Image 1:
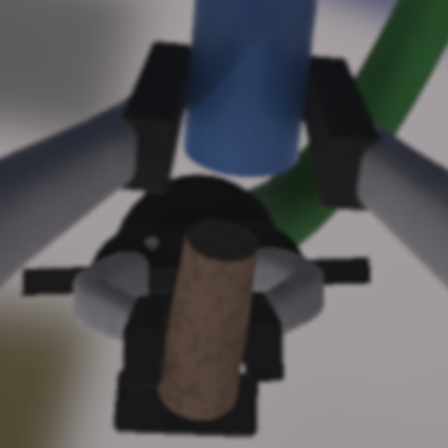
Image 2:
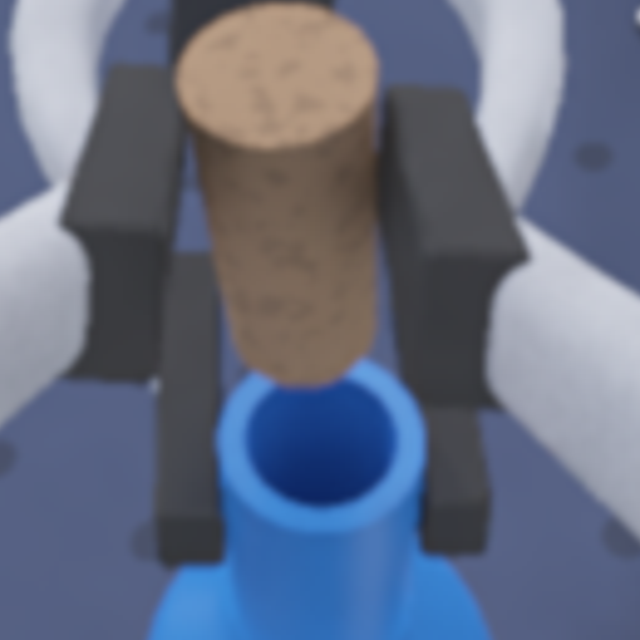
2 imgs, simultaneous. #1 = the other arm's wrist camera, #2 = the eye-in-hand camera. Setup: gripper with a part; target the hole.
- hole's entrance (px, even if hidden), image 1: (240, 148)
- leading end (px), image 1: (222, 239)
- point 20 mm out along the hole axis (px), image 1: (231, 237)
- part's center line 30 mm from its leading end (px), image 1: (202, 360)
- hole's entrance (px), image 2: (321, 437)
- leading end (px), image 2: (303, 325)
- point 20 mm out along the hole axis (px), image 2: (321, 332)
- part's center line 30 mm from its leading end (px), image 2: (282, 128)
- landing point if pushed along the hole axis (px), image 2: (304, 432)
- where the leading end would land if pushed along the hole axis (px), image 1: (231, 150)
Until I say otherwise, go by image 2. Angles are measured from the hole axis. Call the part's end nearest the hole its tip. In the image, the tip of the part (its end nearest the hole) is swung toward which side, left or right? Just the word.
right
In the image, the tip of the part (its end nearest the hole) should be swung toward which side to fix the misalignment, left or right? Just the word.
left
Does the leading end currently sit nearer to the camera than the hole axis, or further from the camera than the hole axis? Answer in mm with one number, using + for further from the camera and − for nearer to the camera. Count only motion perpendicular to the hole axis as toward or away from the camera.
1
